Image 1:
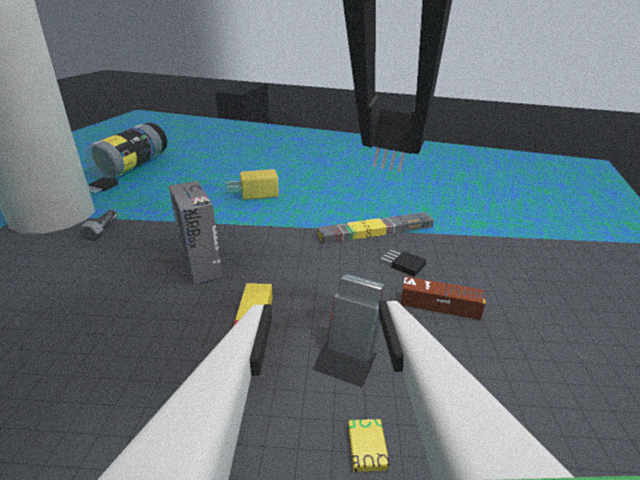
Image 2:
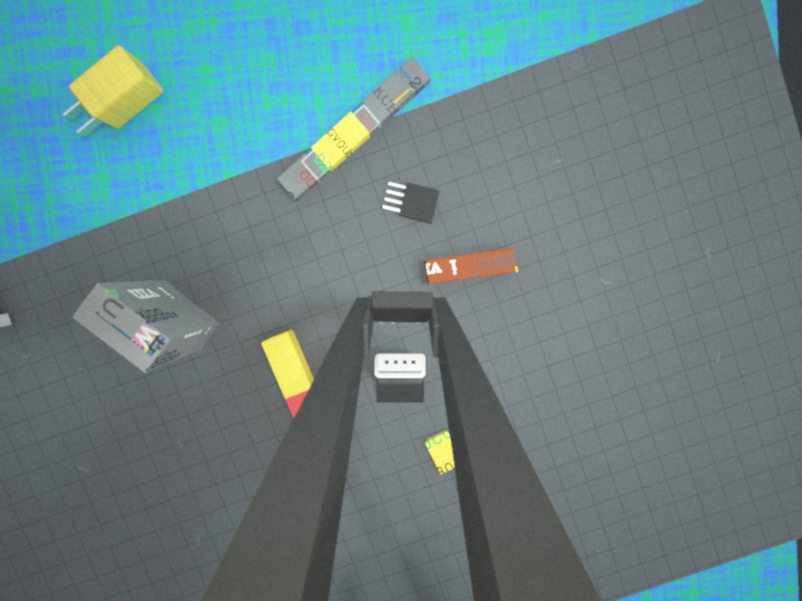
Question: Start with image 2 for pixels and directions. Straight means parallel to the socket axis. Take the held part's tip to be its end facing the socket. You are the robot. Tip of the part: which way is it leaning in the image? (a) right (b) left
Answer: b

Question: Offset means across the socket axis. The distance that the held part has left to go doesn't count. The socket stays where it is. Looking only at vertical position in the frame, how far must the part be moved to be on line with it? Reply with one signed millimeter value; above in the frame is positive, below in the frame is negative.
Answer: -7.2 mm

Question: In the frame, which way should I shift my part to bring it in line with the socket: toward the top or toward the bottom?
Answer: bottom
